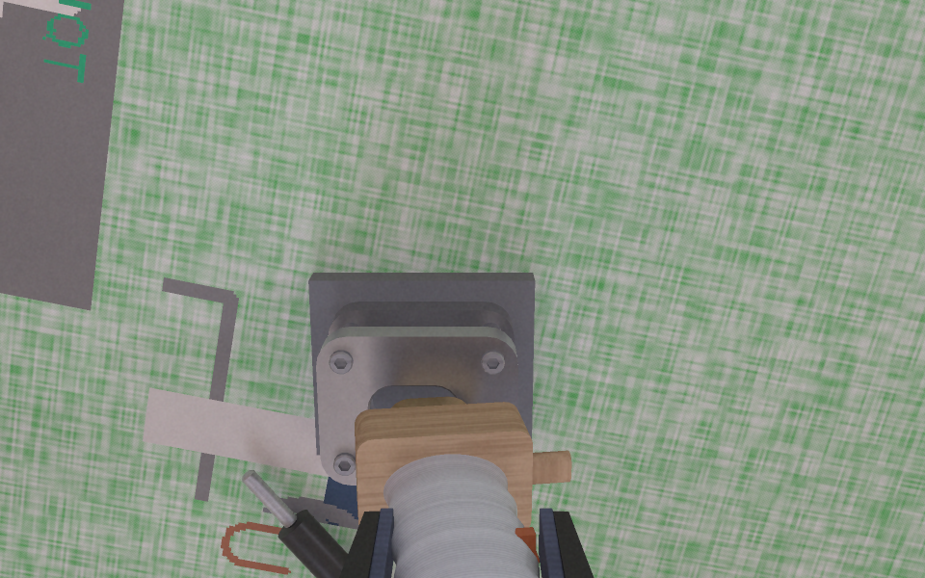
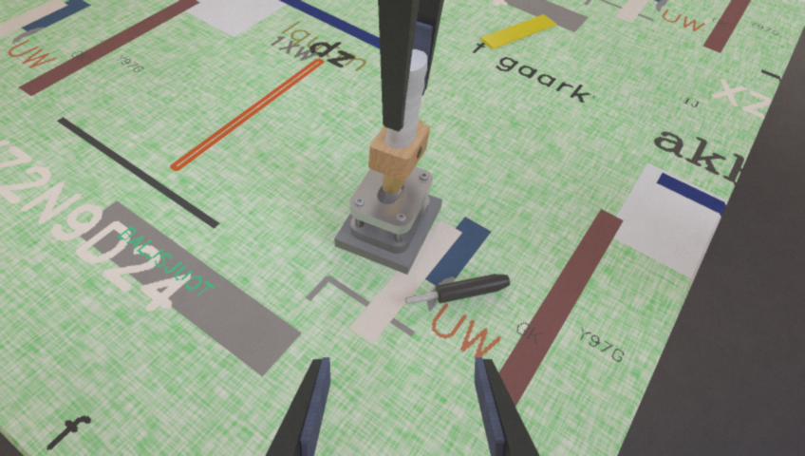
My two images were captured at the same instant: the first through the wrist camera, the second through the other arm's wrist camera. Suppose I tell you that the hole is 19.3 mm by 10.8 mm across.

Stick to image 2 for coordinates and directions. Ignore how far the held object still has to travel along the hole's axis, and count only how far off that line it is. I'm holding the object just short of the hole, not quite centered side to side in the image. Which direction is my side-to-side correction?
Leftward.
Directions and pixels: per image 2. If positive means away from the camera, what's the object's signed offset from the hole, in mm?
+3 mm
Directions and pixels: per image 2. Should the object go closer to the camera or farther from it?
Closer
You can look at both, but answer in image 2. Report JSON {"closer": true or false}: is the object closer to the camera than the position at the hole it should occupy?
{"closer": false}
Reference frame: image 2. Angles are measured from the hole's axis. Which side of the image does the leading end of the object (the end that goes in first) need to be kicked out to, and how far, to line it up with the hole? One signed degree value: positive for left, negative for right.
-3°
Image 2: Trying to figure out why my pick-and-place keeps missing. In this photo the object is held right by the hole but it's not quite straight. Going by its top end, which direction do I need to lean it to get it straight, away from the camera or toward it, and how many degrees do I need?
Toward the camera, 7°
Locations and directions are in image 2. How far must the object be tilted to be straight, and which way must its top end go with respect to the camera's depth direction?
7 degrees, top end toward the camera
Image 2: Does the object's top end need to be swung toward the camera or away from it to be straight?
The top end needs to be swung toward the camera.
